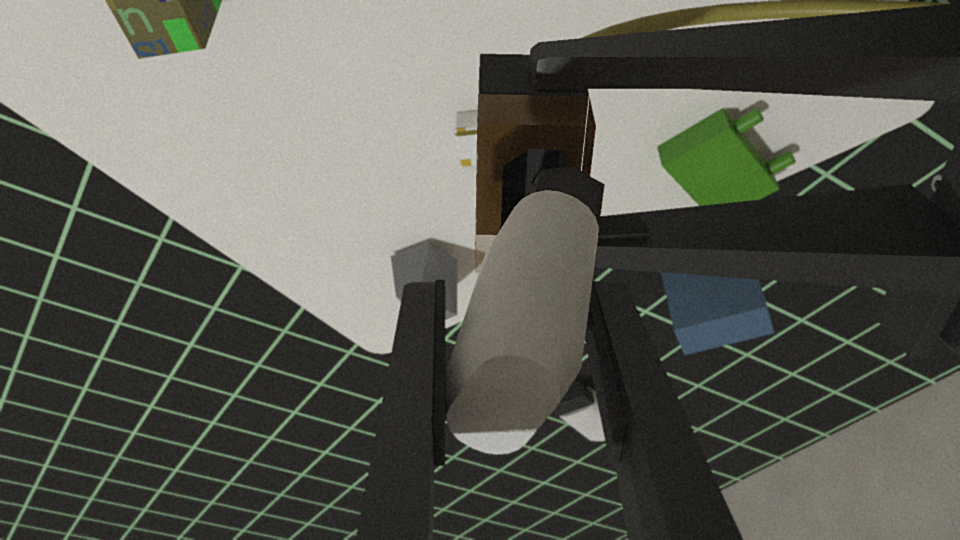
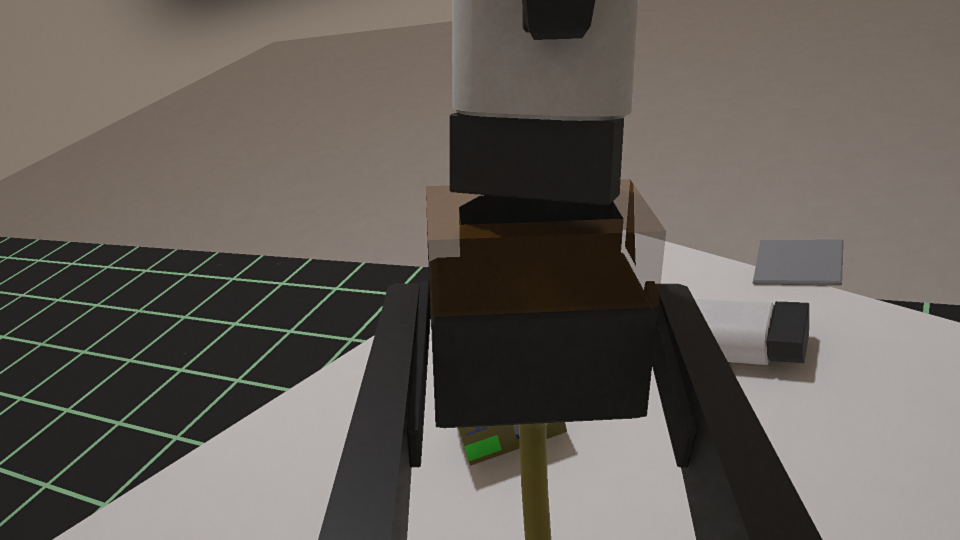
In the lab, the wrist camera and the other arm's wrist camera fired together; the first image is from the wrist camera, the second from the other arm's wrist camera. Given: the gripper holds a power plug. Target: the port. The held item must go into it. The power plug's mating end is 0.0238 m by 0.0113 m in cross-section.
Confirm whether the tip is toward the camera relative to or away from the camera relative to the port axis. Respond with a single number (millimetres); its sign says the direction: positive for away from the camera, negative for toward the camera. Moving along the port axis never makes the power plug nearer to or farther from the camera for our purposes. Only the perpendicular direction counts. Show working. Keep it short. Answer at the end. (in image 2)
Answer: Image 2: tip at [538, 191], port at [537, 207]
Image 1: tip at [546, 216], port at [531, 204]
Let g be the gap along the axis, d the offset away from image 2's camera, and s the offset to the right in image 2
s ≈ 0.1 mm
In image 2 it looks 2.2 mm out along the axis: 0.93 g + 0.38 d = 2.2
In image 1 it looks 2.7 mm across the axis (right is positive): -0.97 d + 0.25 s = 2.7
Solving: g = 3.5 mm, d = -2.8 mm
Answer: -2.8

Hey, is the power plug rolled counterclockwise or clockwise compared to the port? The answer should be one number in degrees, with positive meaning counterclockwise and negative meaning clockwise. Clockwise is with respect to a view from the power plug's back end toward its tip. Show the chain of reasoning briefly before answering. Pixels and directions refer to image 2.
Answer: Across its tip, its midline runs from [463, 186] to [617, 198]
Matched to the port, that would run from [458, 192] to [617, 191]
So it's rolled about 25° clockwise
Answer: -25

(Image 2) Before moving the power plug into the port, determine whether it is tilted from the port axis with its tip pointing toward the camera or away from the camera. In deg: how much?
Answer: 10° toward
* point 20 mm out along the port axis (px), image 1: [535, 266]
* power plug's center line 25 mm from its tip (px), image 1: [528, 294]
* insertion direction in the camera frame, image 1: [0.02, -0.61, 0.79]
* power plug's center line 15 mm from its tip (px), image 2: [541, 88]
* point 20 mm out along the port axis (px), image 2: [540, 76]
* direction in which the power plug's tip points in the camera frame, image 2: [-0.01, 0.96, 0.29]
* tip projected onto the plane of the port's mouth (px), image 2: [537, 214]
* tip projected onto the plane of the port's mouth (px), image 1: [545, 206]
